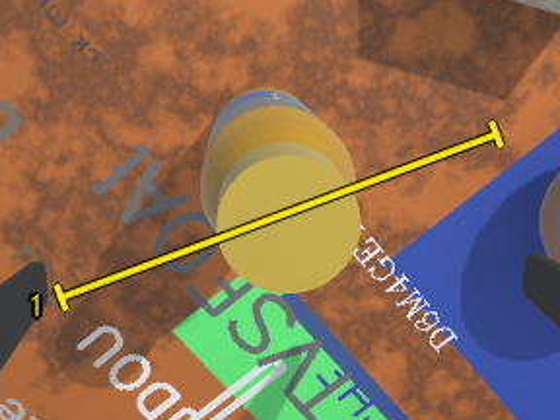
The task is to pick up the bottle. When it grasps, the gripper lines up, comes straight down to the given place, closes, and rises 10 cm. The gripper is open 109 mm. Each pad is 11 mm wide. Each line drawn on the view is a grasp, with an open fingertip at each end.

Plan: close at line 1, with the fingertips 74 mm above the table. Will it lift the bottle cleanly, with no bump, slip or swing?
Yes.
